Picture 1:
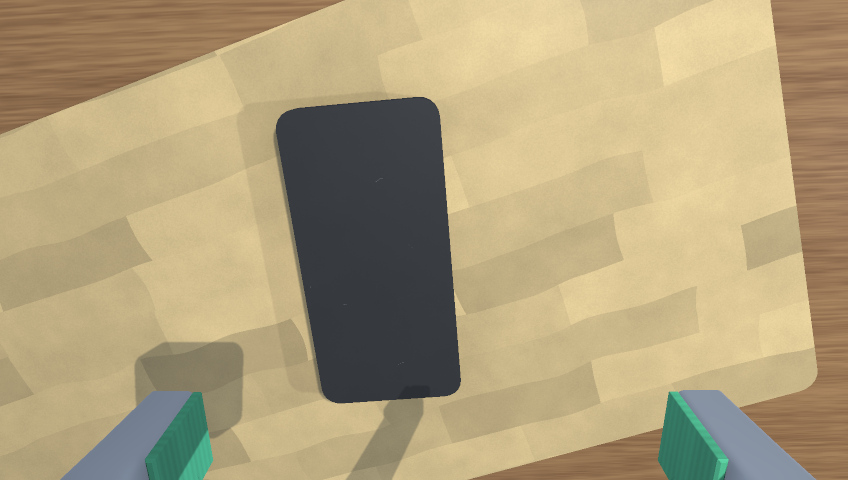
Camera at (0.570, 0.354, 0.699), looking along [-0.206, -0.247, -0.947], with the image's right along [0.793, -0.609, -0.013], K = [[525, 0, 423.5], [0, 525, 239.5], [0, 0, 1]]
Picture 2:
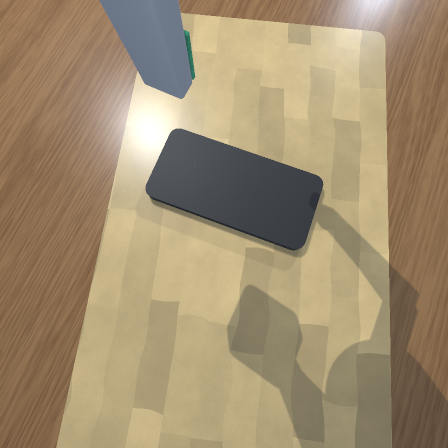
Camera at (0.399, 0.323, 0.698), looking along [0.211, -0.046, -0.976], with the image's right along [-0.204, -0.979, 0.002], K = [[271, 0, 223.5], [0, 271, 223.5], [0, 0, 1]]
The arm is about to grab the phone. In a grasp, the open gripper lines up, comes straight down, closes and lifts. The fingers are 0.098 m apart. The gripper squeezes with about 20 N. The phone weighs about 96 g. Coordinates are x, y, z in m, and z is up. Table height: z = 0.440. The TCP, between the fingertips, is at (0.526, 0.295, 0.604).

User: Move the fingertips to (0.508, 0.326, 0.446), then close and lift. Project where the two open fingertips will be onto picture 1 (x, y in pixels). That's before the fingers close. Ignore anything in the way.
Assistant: (267, 191) and (465, 189)

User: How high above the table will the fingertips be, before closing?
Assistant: 0.006 m

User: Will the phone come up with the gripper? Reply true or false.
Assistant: true

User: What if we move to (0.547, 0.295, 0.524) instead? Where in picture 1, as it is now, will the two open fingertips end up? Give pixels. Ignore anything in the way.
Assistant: (341, 247) and (619, 245)

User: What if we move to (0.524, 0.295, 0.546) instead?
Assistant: (277, 310) and (582, 308)
